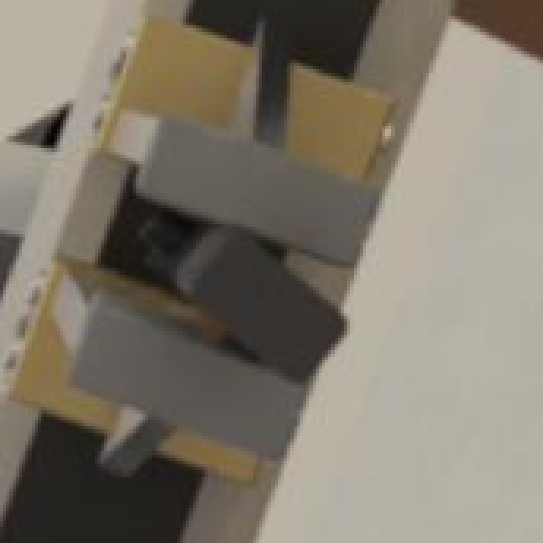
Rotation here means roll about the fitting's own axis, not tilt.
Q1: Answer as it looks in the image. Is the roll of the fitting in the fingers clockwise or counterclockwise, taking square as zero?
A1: clockwise

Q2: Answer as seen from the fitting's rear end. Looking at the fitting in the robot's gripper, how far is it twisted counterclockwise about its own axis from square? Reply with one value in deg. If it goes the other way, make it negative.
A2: 20

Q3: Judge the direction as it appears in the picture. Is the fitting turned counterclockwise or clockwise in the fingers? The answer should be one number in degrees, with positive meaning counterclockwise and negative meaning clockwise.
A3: -20
